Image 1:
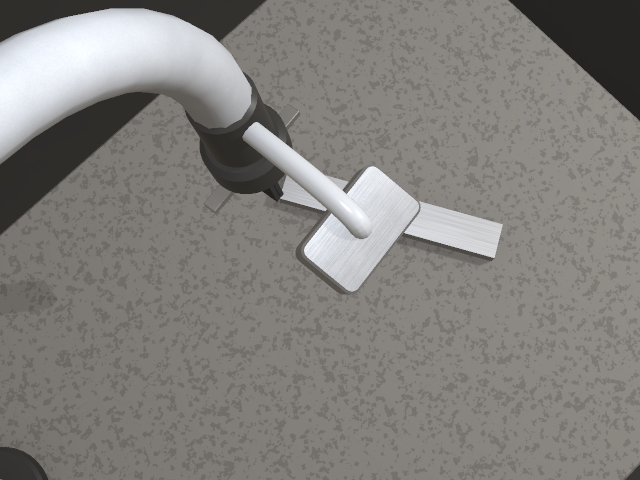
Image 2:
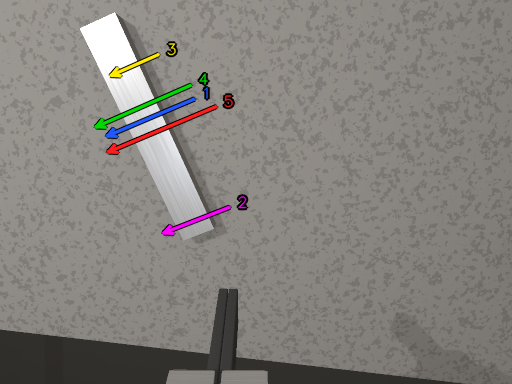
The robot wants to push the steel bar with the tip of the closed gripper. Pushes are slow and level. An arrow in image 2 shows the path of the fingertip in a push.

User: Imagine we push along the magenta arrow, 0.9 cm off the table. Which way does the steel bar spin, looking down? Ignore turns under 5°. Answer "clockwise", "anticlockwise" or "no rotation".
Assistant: clockwise
